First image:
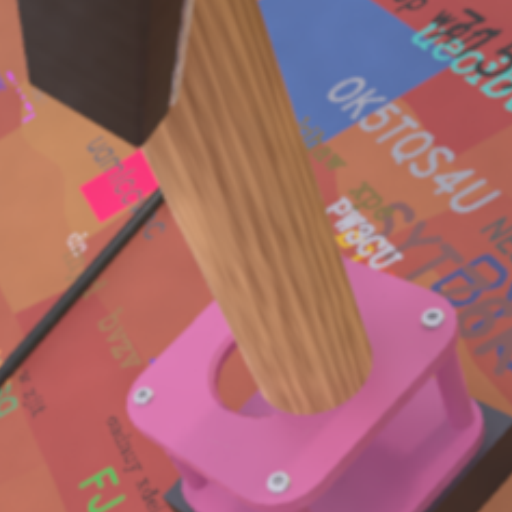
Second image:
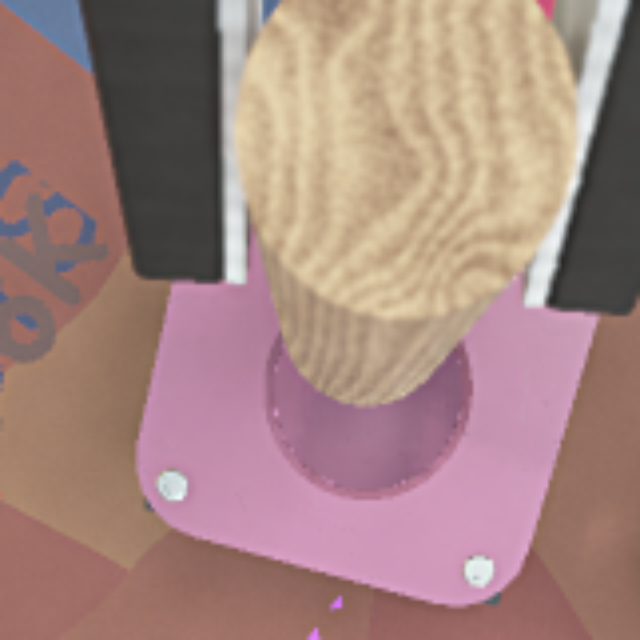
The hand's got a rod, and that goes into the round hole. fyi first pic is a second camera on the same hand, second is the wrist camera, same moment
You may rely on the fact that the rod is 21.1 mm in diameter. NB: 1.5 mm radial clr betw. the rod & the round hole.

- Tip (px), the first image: (314, 366)
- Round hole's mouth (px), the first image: (273, 361)
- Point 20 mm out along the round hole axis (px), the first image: (237, 287)
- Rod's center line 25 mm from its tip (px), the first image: (276, 274)
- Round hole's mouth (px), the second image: (367, 391)
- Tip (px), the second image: (366, 315)
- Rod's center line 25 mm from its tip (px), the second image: (372, 289)
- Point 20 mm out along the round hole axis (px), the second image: (365, 390)
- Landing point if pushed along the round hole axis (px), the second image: (366, 315)
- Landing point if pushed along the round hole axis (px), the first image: (315, 368)
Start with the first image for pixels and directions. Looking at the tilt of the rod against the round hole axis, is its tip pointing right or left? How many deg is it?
Left, 1 degree
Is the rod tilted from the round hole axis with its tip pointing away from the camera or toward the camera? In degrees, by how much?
Away, 4 degrees
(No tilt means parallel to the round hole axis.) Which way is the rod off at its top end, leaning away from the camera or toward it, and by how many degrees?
Toward the camera, 4°
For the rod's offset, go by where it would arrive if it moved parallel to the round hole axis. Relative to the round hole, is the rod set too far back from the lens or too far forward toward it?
Too far forward toward the lens, 6 mm.
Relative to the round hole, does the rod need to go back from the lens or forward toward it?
Back from the lens, 6 mm.
